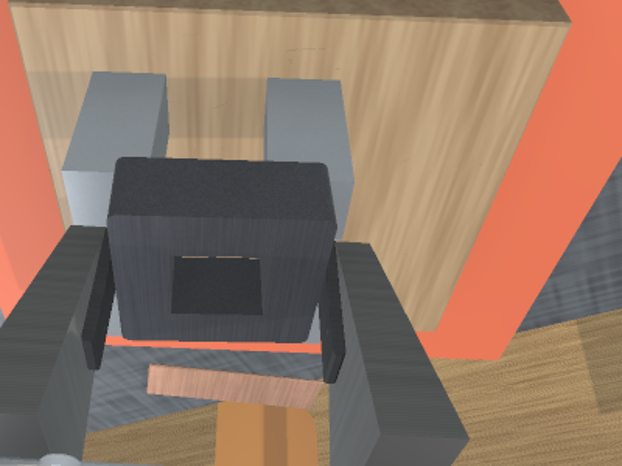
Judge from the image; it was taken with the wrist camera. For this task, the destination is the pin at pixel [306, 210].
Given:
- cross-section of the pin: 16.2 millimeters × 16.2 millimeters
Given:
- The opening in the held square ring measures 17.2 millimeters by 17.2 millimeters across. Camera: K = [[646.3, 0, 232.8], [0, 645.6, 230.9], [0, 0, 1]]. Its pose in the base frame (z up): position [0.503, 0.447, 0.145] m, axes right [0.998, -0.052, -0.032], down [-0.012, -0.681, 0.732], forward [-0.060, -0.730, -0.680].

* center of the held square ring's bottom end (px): [218, 229]
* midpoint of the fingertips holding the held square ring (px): [219, 249]
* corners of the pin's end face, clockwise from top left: [267, 178], [354, 181], [342, 239], [263, 236]
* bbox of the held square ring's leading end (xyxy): [114, 155, 329, 287]
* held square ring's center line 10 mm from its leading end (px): [218, 270]
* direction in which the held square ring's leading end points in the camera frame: [-0.02, -0.75, 0.66]
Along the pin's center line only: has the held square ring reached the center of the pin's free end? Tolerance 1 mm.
no
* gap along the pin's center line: 0.0051 m
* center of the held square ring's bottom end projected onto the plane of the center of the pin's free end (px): [220, 210]
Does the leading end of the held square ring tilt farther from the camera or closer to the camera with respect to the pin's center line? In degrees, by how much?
closer, 2°
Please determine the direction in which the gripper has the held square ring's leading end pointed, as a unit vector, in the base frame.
[-0.05, 0.03, -1.00]
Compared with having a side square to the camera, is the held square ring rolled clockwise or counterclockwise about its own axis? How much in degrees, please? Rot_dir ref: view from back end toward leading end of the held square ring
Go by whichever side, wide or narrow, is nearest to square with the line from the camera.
clockwise, 2°
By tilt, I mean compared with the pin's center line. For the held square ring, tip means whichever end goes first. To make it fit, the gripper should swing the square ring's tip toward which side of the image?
Right
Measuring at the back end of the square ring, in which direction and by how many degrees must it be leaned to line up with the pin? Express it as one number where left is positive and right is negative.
+3°
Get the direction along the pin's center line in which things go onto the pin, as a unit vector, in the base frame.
[0.00, 0.00, -1.00]
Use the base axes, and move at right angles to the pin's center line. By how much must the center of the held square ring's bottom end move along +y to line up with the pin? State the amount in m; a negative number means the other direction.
-0.0004
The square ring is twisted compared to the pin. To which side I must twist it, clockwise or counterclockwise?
Counterclockwise
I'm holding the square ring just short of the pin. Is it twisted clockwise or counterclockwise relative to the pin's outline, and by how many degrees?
Clockwise, 2 degrees.
